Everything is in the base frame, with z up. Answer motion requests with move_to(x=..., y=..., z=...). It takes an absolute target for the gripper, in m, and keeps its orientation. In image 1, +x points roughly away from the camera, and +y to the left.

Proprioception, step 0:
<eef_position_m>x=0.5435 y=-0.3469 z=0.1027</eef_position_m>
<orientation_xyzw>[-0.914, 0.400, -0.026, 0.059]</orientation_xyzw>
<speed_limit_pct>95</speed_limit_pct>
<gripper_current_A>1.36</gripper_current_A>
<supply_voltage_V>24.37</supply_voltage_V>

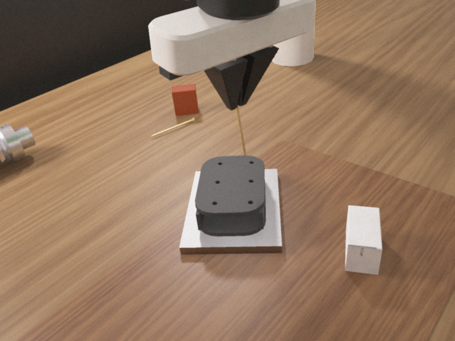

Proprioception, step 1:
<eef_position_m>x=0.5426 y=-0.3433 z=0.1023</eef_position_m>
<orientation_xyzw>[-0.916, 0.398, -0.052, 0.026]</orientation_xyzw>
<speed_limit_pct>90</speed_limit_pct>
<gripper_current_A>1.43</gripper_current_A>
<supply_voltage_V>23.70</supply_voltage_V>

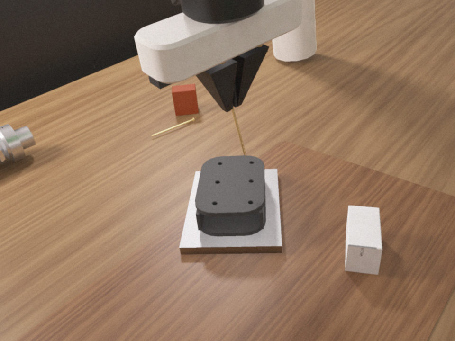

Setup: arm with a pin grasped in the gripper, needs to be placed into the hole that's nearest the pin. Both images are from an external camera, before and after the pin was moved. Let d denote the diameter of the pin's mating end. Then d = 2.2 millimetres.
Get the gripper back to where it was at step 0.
move_to(x=0.5435, y=-0.3469, z=0.1027)
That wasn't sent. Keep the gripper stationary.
move_to(x=0.5426, y=-0.3433, z=0.1023)
